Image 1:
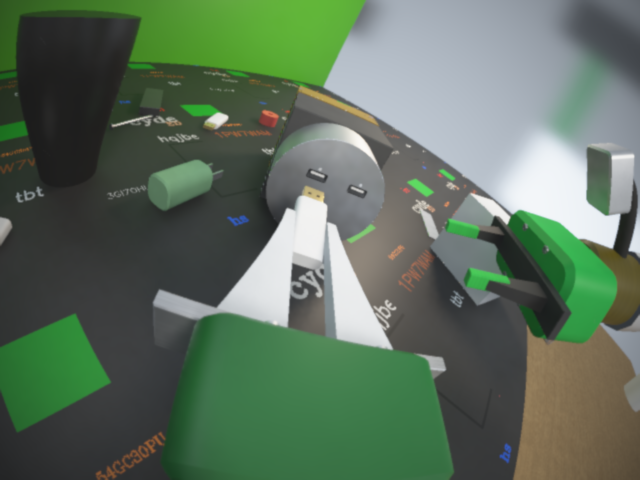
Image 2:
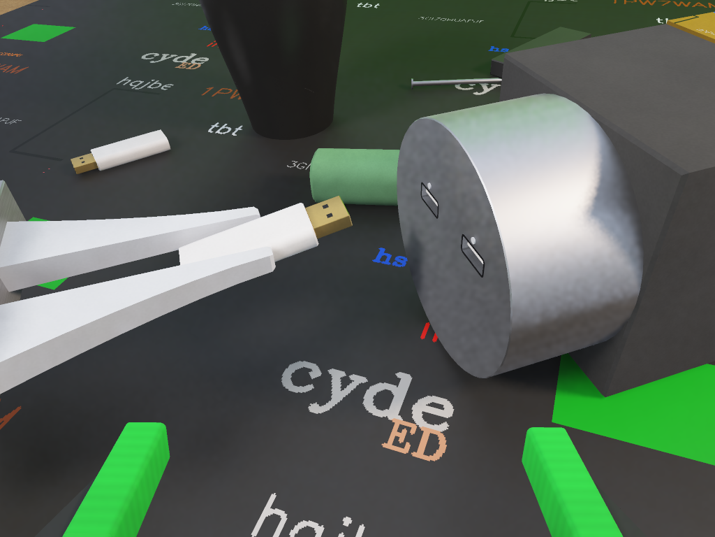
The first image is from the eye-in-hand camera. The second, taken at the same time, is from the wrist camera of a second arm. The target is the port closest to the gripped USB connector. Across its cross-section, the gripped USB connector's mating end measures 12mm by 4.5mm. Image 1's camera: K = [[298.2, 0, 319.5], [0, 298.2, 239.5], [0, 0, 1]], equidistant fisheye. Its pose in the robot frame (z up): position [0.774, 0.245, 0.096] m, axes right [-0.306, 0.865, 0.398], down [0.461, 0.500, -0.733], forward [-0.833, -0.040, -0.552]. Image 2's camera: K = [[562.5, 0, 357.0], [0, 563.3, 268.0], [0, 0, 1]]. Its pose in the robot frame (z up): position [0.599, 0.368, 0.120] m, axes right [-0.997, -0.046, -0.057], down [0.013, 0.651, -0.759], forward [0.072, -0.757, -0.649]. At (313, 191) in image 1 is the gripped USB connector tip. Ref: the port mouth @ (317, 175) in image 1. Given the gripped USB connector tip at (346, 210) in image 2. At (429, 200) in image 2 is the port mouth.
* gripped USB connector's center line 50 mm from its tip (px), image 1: (304, 255)
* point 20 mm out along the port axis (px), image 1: (317, 189)
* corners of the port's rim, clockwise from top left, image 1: (309, 169), (327, 176), (324, 182), (306, 175)
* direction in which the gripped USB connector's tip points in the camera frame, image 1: [0.07, -0.72, 0.70]
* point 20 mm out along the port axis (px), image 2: (371, 213)
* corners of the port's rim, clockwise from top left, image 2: (422, 183), (437, 203), (437, 217), (421, 196)
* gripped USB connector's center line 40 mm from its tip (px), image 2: (226, 254)
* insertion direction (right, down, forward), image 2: [0.95, -0.24, 0.20]
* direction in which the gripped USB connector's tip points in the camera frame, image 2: [0.93, -0.35, 0.07]
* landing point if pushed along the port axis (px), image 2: (425, 191)
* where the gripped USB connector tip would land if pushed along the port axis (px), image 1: (313, 172)

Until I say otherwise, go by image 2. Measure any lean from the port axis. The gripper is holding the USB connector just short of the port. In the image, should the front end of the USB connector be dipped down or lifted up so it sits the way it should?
down

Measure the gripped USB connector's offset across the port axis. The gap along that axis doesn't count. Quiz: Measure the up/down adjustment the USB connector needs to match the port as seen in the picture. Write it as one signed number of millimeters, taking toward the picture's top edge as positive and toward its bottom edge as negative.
-3 mm

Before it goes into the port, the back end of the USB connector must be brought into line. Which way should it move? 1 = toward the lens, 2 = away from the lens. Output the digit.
1

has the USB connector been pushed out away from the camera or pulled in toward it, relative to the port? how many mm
pushed out away from the camera, 2 mm

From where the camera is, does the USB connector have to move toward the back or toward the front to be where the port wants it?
front
